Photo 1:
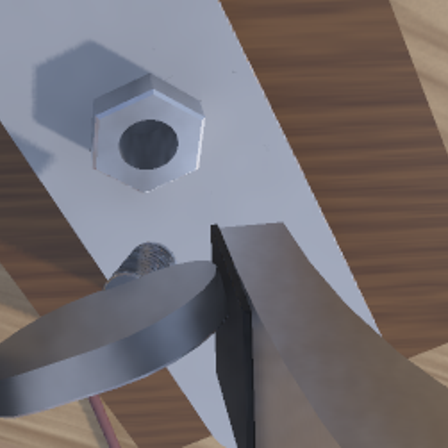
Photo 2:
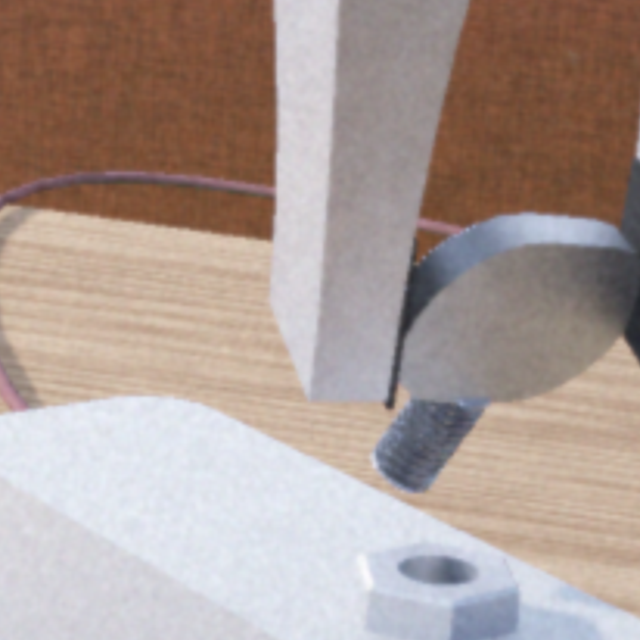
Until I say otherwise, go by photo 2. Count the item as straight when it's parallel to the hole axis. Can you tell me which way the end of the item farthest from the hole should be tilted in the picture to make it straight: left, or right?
Left

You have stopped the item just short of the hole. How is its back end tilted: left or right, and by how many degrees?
Right, 27°

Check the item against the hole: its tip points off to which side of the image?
Left

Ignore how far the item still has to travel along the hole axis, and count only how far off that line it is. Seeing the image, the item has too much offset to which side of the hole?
The left

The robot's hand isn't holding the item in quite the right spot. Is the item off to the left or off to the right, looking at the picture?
It's off to the left.

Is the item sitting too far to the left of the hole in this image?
Yes

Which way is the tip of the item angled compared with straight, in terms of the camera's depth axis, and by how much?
Away from the camera, 16°

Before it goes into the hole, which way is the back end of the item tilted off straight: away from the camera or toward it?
The back end is tilted 16° toward the camera.

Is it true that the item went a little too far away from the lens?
Yes
